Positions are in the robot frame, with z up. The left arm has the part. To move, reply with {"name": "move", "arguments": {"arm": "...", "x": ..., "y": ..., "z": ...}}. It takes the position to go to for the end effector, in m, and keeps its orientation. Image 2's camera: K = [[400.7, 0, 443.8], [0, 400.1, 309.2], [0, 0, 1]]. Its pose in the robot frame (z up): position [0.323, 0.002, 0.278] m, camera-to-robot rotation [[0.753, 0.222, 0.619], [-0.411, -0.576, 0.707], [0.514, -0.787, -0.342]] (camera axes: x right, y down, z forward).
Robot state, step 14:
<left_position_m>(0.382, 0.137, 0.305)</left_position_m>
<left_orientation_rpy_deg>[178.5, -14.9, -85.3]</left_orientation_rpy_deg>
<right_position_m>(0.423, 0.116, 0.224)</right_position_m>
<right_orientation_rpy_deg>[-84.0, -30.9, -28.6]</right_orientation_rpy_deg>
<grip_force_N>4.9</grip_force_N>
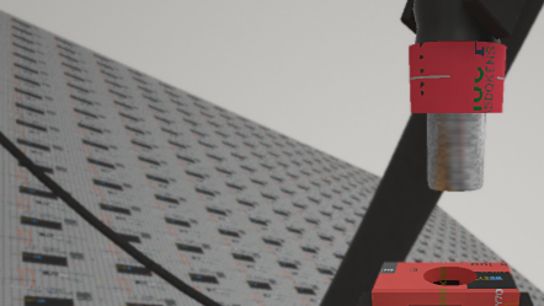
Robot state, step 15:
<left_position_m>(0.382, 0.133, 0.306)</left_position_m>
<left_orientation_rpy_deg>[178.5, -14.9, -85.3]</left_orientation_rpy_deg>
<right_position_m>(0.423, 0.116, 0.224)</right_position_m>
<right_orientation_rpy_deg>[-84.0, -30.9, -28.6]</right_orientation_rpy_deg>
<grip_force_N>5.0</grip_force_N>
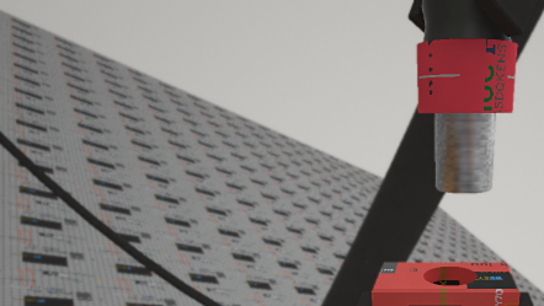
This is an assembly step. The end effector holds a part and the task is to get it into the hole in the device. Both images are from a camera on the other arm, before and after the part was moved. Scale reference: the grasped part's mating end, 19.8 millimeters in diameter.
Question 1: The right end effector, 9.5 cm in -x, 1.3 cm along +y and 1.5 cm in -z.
{"name": "move", "arguments": {"arm": "right", "x": 0.328, "y": 0.129, "z": 0.209}}

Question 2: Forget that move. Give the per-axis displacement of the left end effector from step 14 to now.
(0.000, -0.004, 0.001)
